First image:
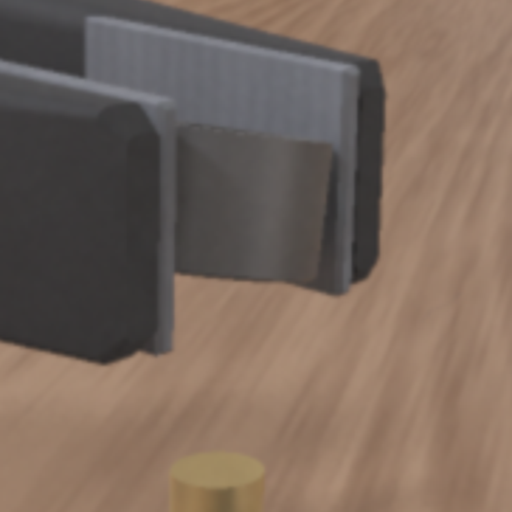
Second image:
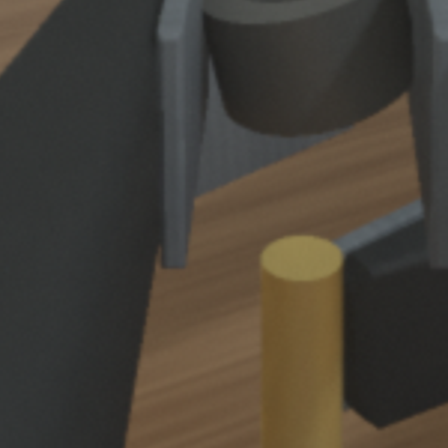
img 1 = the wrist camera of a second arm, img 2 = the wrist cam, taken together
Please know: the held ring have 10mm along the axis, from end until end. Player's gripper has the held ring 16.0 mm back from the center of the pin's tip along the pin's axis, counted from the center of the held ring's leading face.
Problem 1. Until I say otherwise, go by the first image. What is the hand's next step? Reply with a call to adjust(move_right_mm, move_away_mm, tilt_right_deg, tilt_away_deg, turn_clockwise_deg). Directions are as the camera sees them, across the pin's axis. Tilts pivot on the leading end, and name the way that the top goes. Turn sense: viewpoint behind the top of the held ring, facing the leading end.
adjust(1.5, 0.8, -6, -11, 0)
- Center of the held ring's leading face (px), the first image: (199, 266)
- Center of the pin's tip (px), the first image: (217, 469)
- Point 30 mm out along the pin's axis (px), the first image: (225, 72)
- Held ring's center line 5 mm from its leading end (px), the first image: (208, 197)
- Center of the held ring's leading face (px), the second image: (321, 81)
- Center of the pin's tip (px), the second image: (301, 257)
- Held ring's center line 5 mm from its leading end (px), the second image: (308, 26)
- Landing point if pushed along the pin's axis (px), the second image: (321, 261)
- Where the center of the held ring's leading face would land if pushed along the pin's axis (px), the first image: (196, 473)
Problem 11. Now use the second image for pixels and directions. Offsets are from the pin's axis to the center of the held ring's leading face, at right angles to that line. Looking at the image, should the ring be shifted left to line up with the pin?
Yes
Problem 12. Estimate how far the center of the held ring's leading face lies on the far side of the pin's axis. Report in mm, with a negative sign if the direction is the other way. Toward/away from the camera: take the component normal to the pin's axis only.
-0.6
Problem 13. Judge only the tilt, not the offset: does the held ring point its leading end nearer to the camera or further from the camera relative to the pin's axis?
Further
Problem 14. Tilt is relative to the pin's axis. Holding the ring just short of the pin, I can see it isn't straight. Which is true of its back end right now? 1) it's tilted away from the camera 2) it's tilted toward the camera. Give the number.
2
